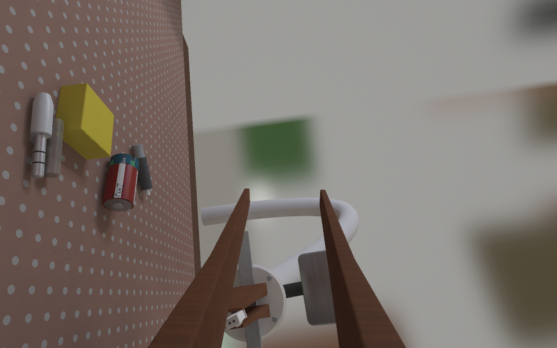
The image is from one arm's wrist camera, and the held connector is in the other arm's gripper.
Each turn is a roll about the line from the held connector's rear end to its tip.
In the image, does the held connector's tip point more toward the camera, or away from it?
Toward

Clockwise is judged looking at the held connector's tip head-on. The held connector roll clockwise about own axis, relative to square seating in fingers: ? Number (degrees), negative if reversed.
-17

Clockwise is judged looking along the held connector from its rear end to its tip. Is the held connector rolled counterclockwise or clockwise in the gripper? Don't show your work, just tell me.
Clockwise

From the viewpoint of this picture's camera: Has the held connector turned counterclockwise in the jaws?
Yes
